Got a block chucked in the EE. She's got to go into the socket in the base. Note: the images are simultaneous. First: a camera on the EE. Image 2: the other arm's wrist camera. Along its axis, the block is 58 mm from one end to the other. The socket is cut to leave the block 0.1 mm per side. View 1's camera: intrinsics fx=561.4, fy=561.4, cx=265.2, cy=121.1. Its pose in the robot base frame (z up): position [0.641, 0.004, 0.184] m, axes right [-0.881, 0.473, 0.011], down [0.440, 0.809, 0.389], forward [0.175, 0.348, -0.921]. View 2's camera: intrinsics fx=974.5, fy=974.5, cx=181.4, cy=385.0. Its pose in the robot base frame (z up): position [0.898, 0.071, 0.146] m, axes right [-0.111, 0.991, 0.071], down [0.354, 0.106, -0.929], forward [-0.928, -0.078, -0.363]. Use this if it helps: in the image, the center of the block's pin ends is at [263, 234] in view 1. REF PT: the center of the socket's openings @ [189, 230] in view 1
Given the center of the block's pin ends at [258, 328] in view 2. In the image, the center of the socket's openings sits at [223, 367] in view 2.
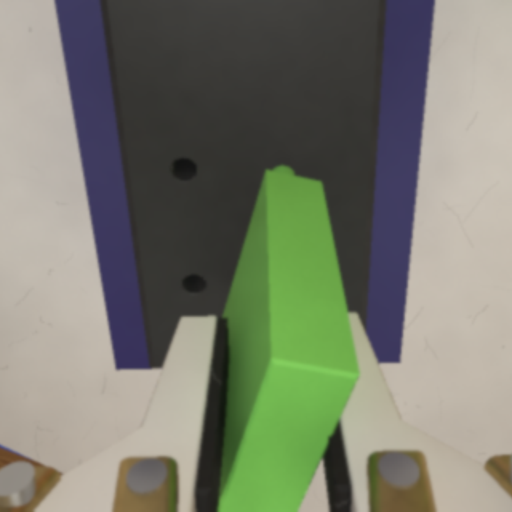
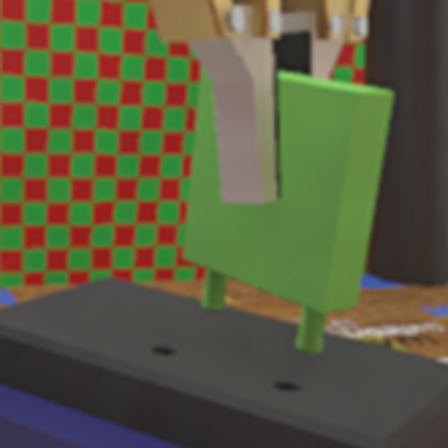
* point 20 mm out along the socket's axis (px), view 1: [178, 285]
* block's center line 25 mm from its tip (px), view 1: [265, 314]
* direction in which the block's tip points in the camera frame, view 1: [-0.01, -0.42, 0.91]
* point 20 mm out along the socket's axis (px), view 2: [231, 281]
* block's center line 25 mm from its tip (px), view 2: [272, 224]
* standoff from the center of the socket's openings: 4.8 mm
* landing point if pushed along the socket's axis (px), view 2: [256, 347]
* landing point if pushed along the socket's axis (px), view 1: [263, 223]

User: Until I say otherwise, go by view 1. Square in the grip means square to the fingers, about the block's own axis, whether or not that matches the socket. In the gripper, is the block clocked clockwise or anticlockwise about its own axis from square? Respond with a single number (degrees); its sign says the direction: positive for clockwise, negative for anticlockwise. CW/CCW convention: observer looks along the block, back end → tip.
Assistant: 16

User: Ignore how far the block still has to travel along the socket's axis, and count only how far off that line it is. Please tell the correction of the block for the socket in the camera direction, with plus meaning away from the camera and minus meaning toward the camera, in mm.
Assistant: +3.7 mm

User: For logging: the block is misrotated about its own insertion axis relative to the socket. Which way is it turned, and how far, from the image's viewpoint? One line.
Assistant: clockwise 16 degrees

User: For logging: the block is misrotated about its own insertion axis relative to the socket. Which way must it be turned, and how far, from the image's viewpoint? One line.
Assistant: counterclockwise 16 degrees

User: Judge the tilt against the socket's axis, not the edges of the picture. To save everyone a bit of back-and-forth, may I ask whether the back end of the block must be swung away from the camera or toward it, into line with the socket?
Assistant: Toward

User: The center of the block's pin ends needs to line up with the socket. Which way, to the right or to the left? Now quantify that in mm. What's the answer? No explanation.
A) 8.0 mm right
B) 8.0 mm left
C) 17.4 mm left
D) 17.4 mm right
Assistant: C

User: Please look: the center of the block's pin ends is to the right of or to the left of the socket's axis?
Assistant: right

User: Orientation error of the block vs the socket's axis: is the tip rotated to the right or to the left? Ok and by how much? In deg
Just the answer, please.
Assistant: 0 degrees
